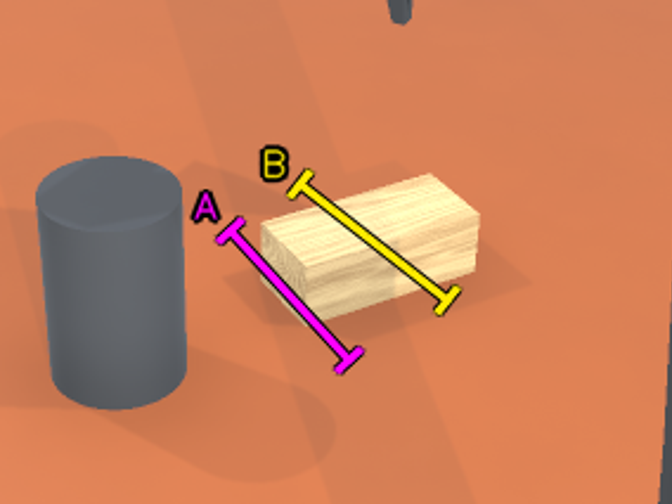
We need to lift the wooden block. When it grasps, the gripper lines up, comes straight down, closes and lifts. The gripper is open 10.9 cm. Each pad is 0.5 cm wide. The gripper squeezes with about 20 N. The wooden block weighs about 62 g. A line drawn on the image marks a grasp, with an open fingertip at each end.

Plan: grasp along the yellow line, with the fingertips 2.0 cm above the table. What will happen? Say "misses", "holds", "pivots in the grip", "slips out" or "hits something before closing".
holds
